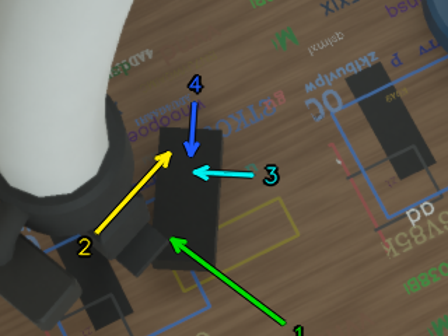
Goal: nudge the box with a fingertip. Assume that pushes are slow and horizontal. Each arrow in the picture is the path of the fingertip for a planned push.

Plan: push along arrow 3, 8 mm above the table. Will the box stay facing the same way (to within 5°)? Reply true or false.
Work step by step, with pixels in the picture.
The push goes from (251, 175) to (195, 172).
In the picture, it goes mostly left.
The center of mass is at (187, 199).
The push's line passes above the center of mass.
Pushing left, above the center of mass, turns it counterclockwise.
Answer: false
